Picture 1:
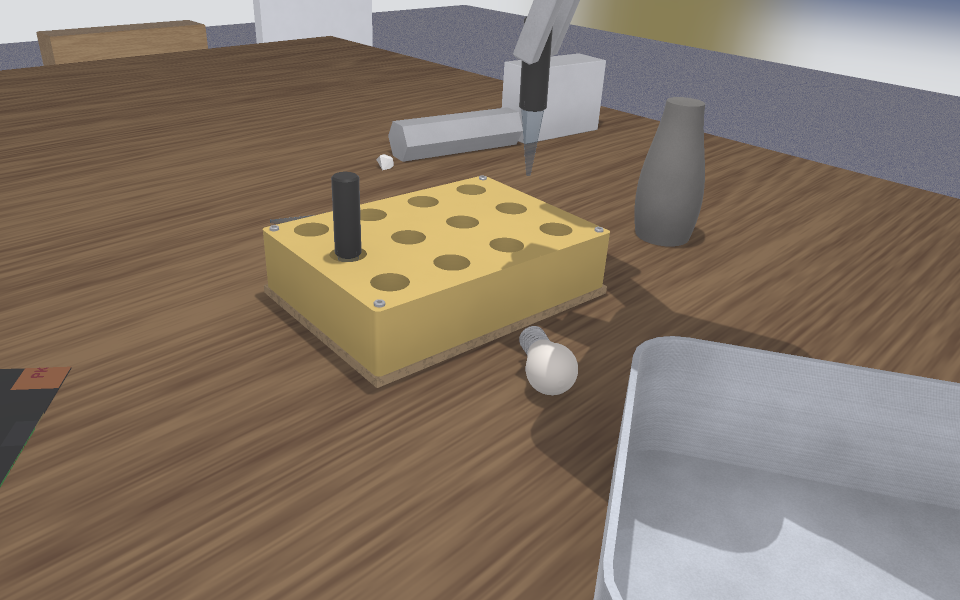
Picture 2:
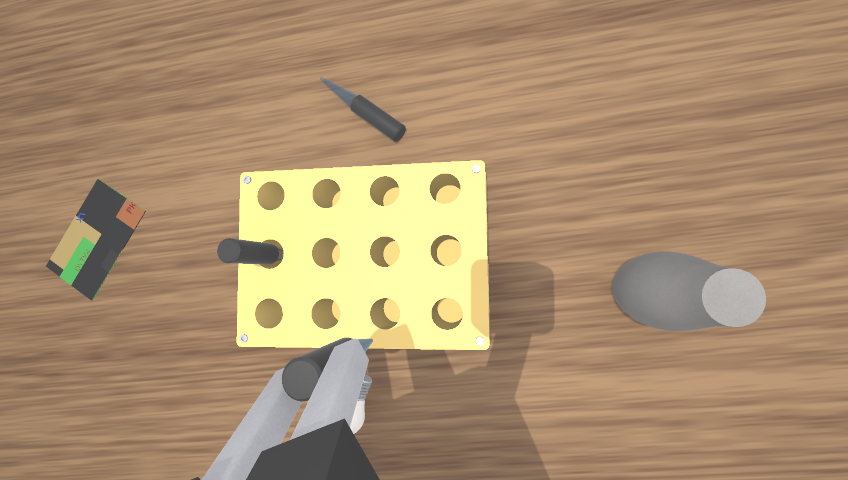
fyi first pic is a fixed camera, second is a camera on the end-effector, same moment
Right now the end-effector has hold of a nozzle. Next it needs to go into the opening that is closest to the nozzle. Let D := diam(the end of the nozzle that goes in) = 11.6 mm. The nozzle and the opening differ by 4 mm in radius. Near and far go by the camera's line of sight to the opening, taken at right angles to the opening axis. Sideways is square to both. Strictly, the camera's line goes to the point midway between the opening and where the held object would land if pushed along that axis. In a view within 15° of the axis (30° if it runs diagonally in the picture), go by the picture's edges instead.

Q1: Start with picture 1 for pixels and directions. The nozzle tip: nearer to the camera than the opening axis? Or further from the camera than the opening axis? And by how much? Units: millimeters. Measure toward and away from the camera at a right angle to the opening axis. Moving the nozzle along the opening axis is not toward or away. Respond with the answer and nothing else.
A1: 4.4 mm nearer
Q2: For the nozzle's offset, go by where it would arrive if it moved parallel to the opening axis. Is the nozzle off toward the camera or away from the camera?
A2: toward the camera
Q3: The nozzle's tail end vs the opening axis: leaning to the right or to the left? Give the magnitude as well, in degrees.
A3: 0.9° left
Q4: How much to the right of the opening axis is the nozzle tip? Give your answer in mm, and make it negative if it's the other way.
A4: 8.7
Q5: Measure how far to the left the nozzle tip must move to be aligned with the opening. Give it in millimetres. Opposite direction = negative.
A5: 8.7
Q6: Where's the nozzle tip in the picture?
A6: x=528, y=175
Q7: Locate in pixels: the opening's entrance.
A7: x=506, y=244
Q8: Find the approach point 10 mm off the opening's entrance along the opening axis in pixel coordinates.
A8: x=507, y=228
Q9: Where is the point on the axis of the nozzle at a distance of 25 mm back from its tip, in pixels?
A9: x=531, y=127
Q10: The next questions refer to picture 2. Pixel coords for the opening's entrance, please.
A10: x=385, y=313
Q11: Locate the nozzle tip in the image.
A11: x=370, y=340
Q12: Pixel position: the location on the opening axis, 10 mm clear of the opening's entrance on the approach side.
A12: x=381, y=315
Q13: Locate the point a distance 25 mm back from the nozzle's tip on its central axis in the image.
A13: x=355, y=349
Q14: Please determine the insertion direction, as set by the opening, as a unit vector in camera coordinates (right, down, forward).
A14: [0.14, 0.07, 0.99]
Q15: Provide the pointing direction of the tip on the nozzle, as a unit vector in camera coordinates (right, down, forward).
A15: [0.14, 0.09, 0.99]
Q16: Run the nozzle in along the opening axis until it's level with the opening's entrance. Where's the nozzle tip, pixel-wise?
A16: x=390, y=328
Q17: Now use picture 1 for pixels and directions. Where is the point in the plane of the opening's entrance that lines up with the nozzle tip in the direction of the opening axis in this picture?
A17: x=522, y=249
